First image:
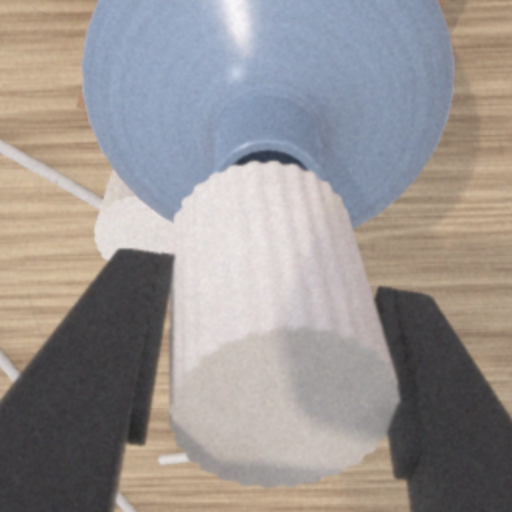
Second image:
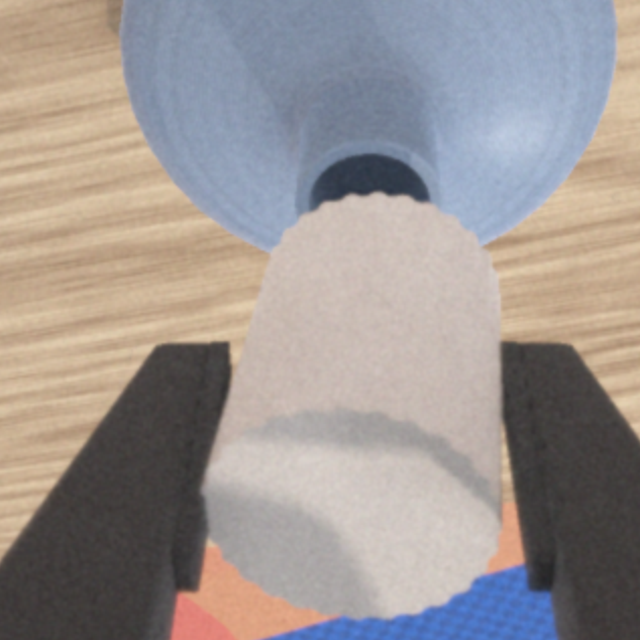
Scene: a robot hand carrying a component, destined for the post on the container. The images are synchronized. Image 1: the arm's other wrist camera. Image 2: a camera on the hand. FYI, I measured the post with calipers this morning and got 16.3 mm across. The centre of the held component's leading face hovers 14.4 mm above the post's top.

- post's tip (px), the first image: [268, 190]
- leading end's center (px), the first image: [261, 238]
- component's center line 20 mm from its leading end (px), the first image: [275, 344]
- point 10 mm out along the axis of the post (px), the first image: [268, 228]
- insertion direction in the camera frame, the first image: [-0.01, -0.54, 0.84]
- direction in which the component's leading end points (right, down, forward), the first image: [-0.10, -0.57, 0.82]
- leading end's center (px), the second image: [381, 294]
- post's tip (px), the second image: [369, 206]
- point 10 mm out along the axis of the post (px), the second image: [369, 259]
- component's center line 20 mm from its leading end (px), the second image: [362, 432]
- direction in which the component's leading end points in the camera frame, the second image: [0.09, -0.57, 0.82]
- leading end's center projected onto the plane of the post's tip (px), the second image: [380, 215]
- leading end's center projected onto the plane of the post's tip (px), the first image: [261, 182]

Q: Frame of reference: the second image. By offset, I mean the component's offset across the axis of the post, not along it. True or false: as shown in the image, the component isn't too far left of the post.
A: True

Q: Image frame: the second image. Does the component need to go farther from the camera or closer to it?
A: Closer to the camera, by 1 mm.

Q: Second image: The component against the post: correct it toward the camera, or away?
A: toward the camera

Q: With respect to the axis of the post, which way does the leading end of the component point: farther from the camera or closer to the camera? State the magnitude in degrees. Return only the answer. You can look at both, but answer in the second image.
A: 1° farther
